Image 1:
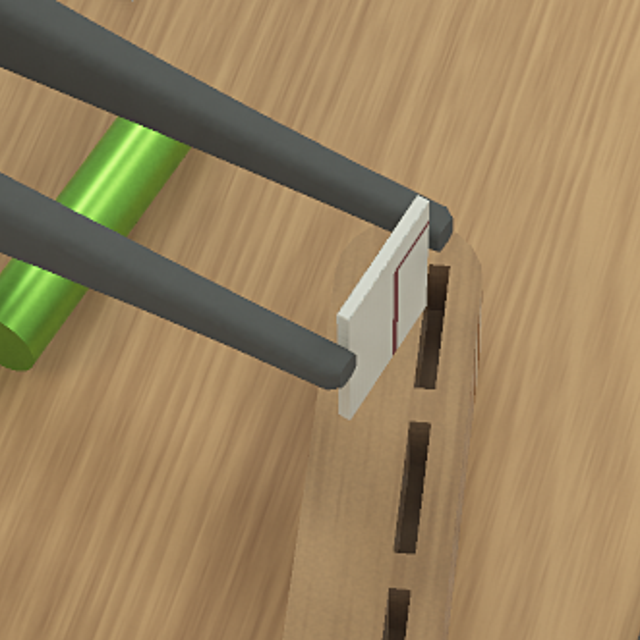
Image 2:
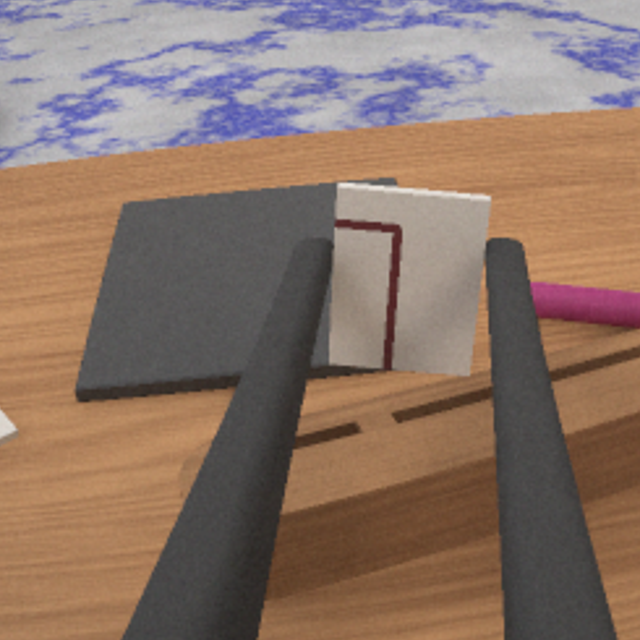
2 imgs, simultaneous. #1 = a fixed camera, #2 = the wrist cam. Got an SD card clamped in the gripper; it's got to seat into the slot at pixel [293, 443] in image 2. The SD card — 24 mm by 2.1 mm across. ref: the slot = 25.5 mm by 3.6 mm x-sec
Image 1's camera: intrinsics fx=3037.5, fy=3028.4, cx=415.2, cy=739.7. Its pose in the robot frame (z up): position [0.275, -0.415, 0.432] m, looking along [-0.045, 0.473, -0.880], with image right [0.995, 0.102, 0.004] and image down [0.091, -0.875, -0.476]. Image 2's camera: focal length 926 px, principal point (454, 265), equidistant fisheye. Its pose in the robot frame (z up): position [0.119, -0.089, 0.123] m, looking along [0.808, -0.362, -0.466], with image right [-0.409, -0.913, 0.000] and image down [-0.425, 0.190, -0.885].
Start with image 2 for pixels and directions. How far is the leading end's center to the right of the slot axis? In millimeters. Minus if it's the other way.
19.6
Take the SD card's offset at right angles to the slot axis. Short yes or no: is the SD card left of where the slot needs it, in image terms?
No
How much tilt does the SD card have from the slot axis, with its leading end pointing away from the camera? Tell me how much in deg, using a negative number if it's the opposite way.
-3
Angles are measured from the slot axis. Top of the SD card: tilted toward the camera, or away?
Away
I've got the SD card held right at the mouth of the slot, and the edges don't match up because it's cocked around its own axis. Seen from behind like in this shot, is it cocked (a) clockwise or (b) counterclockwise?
a
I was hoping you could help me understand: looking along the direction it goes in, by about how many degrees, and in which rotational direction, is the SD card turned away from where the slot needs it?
24° clockwise
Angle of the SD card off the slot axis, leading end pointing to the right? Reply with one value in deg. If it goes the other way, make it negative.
-6
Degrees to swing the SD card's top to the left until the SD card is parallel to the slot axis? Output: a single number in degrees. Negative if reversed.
6
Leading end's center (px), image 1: (382, 360)
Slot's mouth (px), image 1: (432, 326)
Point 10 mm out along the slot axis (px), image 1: (432, 290)
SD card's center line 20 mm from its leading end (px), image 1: (383, 297)
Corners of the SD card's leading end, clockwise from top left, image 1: (414, 300), (426, 306), (350, 420), (338, 414)
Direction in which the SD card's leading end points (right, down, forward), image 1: [-0.01, 0.37, 0.93]
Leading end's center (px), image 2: (399, 368)
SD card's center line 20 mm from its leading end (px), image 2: (408, 260)
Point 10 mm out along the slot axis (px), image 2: (287, 398)
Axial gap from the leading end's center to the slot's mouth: 15.3 mm
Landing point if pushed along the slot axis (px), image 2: (402, 438)
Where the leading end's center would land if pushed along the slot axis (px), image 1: (383, 414)
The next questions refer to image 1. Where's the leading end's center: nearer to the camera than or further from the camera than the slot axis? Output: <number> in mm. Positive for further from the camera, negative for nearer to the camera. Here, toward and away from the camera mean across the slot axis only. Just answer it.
-17.9
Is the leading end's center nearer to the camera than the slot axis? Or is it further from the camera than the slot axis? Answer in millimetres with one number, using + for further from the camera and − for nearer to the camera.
-17.9
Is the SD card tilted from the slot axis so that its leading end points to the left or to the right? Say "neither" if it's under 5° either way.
neither
